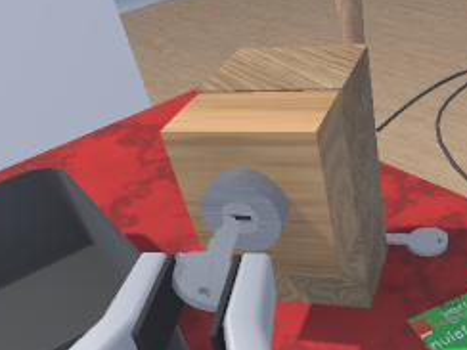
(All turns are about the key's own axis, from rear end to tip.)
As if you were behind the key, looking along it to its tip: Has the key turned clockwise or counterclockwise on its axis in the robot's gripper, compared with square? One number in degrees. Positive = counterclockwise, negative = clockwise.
-29.3
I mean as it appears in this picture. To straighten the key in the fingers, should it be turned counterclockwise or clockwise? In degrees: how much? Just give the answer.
Counterclockwise, 29.3°
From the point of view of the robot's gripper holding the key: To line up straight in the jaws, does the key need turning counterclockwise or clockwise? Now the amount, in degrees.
Counterclockwise, 29.3°
